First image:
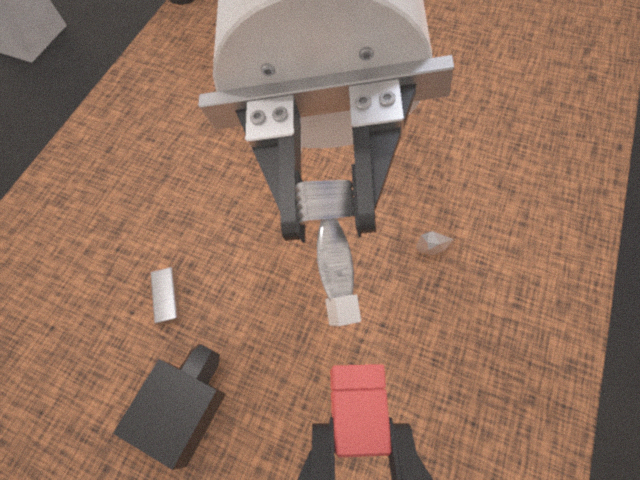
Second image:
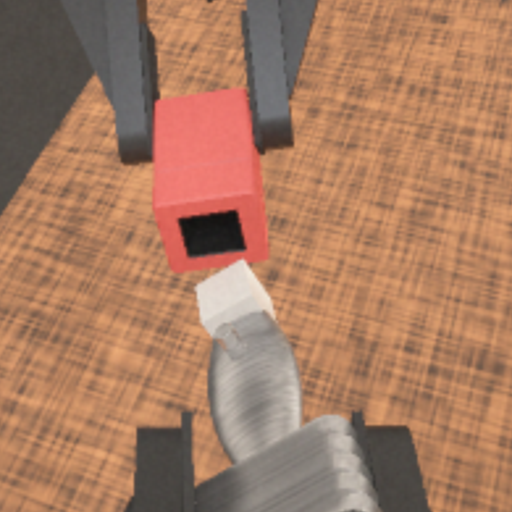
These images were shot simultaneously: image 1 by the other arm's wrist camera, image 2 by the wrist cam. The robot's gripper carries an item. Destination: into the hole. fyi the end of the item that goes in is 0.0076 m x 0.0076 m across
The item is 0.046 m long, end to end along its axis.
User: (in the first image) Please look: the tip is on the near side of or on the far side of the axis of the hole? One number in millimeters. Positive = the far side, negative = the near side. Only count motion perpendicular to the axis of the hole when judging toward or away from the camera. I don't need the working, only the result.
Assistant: -3
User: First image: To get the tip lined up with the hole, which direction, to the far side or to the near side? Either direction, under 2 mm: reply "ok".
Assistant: far side
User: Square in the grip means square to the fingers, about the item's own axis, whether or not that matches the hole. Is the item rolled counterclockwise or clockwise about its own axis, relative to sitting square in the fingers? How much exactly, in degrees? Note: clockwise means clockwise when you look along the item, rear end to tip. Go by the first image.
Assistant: 32 deg counterclockwise
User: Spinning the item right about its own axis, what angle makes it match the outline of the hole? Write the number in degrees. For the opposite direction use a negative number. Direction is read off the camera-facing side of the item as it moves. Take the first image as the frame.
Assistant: -20
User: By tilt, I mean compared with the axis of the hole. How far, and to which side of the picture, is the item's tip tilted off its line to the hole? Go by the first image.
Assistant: 6° to the right
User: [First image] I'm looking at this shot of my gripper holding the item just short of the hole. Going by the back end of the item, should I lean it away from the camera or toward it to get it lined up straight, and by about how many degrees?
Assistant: Away from the camera, 15°
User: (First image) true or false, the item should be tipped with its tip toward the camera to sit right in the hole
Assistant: true
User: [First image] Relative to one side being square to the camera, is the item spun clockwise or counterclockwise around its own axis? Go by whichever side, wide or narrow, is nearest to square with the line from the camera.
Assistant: counterclockwise
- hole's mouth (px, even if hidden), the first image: [355, 366]
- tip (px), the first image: [345, 323]
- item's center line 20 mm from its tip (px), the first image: [335, 260]
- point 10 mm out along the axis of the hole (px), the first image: [353, 334]
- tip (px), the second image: [232, 290]
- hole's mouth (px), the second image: [212, 234]
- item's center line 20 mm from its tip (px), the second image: [254, 389]
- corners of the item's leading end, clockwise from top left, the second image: [195, 284], [242, 257], [270, 296], [223, 323]
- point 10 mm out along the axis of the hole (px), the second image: [214, 288]
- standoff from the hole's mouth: 13 mm
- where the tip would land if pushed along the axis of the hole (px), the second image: [228, 219]
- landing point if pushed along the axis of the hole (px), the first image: [347, 366]
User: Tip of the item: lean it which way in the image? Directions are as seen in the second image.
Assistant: Right
